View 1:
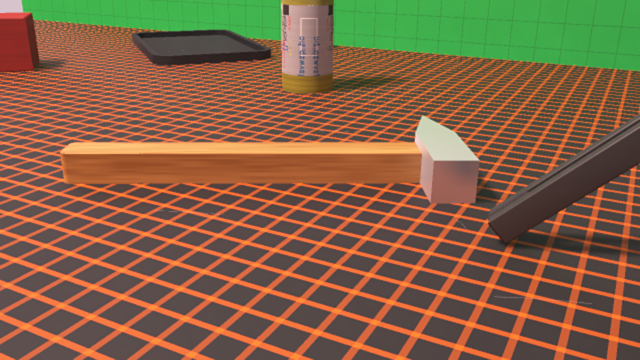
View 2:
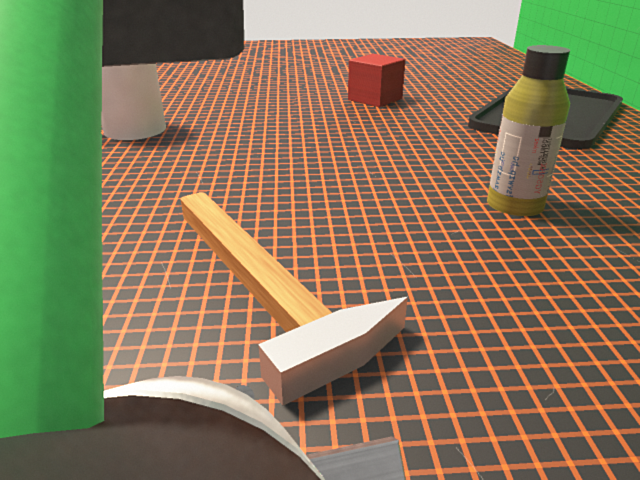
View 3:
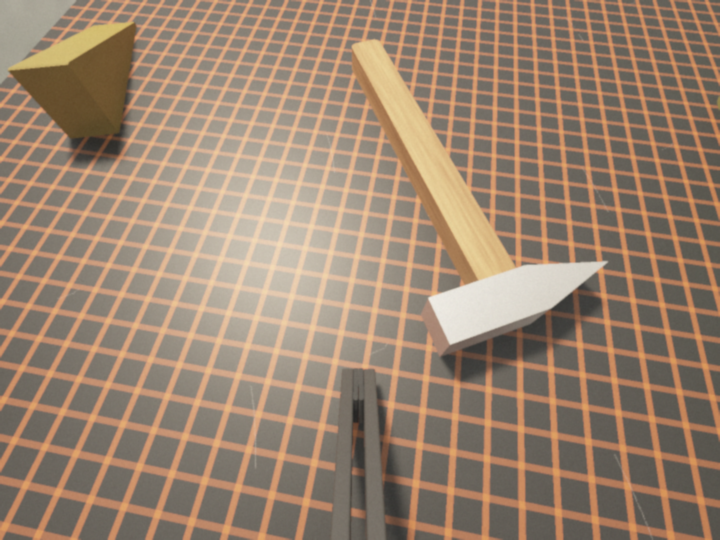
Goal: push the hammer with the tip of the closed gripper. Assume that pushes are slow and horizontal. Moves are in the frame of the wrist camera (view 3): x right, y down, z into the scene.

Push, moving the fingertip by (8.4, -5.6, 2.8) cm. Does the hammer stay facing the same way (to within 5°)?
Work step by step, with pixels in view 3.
The push goes from (358, 379) to (524, 251).
In view 3, it goes mostly right.
The center of mass is at (488, 280). Projected to the push's height, it's at (485, 284).
The push's line passes through the center of mass.
Pushing right, through the center of mass, slides it with almost no turn.
Answer: Yes.
